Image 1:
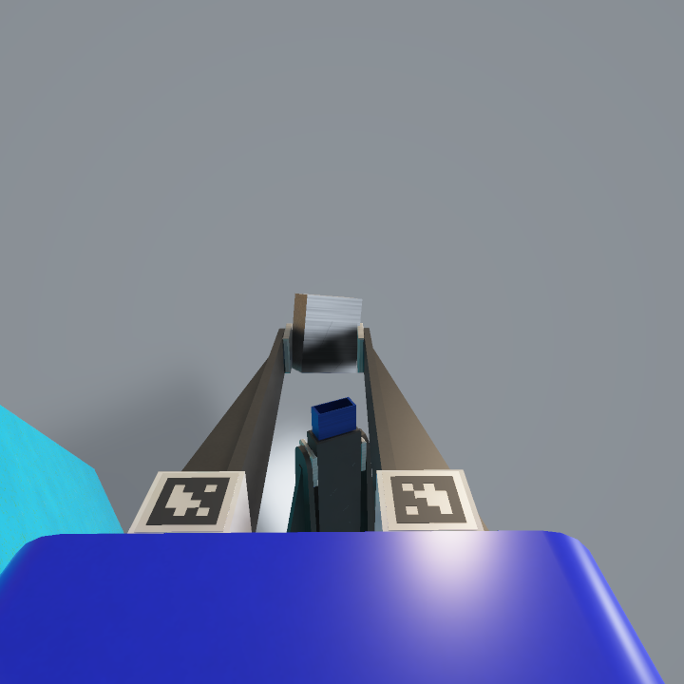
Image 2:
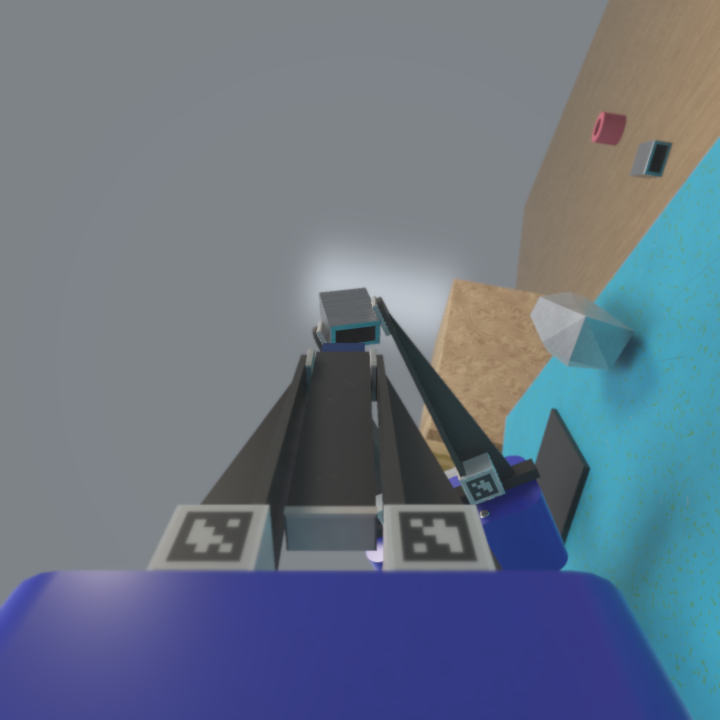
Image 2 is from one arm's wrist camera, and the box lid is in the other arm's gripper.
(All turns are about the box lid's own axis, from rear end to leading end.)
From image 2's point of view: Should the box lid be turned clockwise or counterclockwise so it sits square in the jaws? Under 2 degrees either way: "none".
Counterclockwise

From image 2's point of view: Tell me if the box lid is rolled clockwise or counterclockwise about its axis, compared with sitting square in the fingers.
Clockwise

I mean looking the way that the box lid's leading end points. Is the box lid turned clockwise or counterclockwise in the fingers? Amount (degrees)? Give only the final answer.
Counterclockwise, 26 degrees
